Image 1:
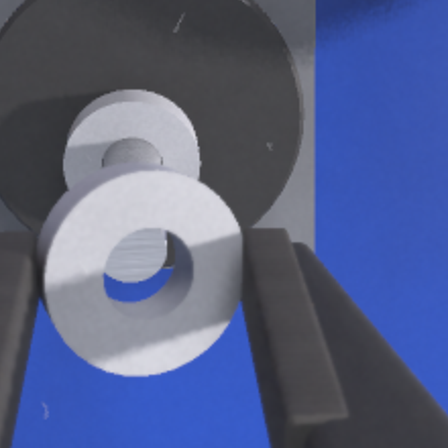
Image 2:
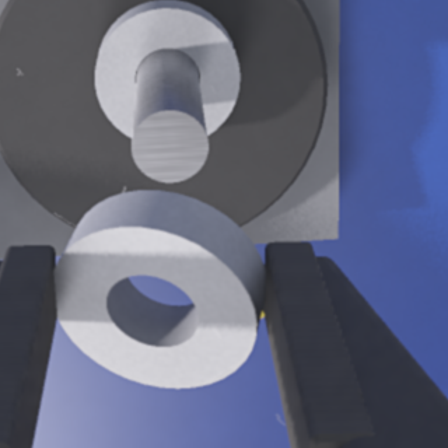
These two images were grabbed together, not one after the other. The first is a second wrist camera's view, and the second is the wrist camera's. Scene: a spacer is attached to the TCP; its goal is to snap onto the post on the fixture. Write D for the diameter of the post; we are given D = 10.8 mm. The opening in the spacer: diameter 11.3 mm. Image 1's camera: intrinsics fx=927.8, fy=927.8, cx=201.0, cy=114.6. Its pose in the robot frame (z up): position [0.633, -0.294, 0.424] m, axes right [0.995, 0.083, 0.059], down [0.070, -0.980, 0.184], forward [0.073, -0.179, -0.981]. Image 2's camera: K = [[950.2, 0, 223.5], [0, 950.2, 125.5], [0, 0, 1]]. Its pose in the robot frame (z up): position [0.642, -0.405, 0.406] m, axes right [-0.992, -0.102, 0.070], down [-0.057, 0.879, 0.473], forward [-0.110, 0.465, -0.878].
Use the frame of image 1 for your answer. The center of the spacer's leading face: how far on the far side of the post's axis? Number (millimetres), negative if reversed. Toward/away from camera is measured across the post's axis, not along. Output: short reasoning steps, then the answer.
Image 1: leading end at (133, 259), post at (130, 250)
Image 2: leading end at (168, 271), post at (170, 147)
Let g be the gap along the axis, d the offset away from image 1's camera, and s the offset to the right in image 1
s ≈ 0.3 mm
In image 1 it looks 1.1 mm out along the axis: 0.46 g + 0.89 d = 1.1
In image 2 it looks 15.3 mm out along the axis: 0.35 g - 0.93 d - 0.04 s = 15.3
Solving: g = 19.8 mm, d = -9.0 mm
Final answer: -9.0
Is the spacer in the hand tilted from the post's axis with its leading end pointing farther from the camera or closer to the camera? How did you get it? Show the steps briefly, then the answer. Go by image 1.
Leading end at (133, 259)
10 mm back along its center line: (155, 279)
If it were straight, that would be at (132, 300)
The difference has a component of 17.3 px closer to the camera
At about 7.55 px/mm, that's 17.3 / 7.55 = 2.3 mm
Its rear end leans asin(2.3 / 10) = 13° that way, so its leading end points farther from the camera
Final answer: Farther
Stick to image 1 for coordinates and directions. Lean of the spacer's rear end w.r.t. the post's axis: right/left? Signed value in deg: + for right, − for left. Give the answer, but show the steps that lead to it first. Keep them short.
Leading end at (133, 259)
10 mm back along its center line: (155, 279)
If it were straight, that would be at (132, 300)
The difference has a component of 22.8 px right
At about 8.59 px/mm, that's 22.8 / 8.59 = 2.7 mm
Its rear end leans asin(2.7 / 10) = 16° that way, so its leading end points left
Final answer: 16
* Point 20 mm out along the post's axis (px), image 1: (129, 323)
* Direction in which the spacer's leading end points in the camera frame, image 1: [-0.33, -0.10, 0.94]
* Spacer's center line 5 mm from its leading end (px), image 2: (157, 298)
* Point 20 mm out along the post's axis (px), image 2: (172, 205)
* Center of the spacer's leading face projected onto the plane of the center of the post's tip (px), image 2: (167, 206)
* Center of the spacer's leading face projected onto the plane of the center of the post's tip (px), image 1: (133, 195)
